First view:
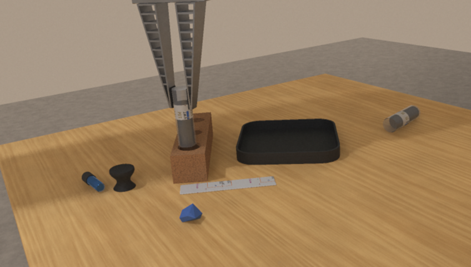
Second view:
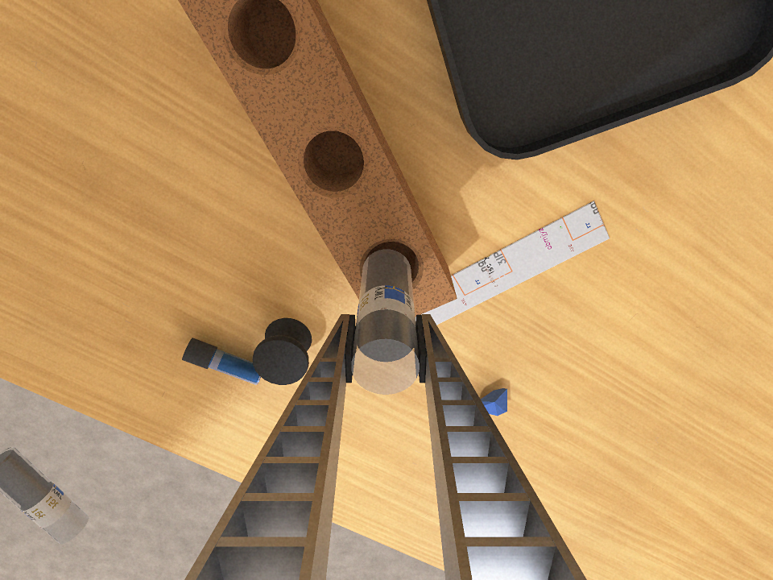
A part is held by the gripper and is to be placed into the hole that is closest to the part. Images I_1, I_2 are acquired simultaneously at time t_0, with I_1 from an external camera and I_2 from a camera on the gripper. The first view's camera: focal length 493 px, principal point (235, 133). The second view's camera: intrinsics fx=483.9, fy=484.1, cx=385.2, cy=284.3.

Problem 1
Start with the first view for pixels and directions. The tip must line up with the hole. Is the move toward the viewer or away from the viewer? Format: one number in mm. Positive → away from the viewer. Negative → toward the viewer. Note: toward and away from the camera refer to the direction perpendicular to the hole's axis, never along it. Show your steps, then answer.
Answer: The first view: tip at (187, 145), hole at (189, 146)
The second view: tip at (386, 270), hole at (391, 268)
Let g be the gap along the axis, d the offset away from the first view's camera, and s the offset to the right in the first view
s ≈ -1.8 mm
In the first view it looks 1.9 mm out along the axis: 0.94 g + 0.35 d = 1.9
In the second view it looks 0.7 mm out along the axis: 0.42 g - 0.76 d - 0.49 s = 0.7
Solving: g = 1.6 mm, d = 1.1 mm
Answer: -1.1
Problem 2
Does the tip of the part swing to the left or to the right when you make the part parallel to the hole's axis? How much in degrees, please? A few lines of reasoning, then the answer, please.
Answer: Tip at (187, 145)
50 mm back along its center line: (182, 105)
If it were straight, that would be at (183, 105)
The difference has a component of 0.4 px to the left
At about 0.86 px/mm, that's 0.4 / 0.86 = 0.5 mm
Its rear end leans asin(0.5 / 50) = 1° that way, so its tip points to the right
Answer: 1° left
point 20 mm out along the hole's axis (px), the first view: (187, 130)
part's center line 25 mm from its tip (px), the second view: (386, 297)
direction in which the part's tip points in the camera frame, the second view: [0.01, -0.45, 0.89]
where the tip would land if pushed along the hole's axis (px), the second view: (386, 269)
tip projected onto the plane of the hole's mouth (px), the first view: (187, 146)
